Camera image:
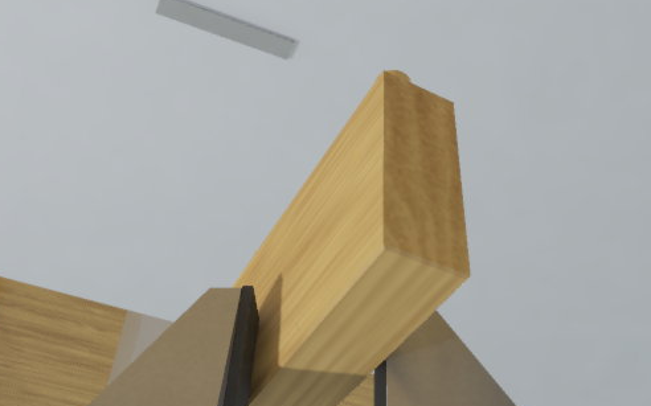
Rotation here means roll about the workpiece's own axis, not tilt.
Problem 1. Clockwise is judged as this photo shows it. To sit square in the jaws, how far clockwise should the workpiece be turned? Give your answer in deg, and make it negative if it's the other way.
-30
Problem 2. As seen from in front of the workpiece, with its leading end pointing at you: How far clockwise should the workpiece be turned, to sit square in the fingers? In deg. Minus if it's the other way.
30
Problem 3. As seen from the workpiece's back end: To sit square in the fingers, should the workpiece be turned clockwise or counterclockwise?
counterclockwise
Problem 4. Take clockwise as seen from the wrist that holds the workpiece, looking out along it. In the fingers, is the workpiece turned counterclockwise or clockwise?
clockwise
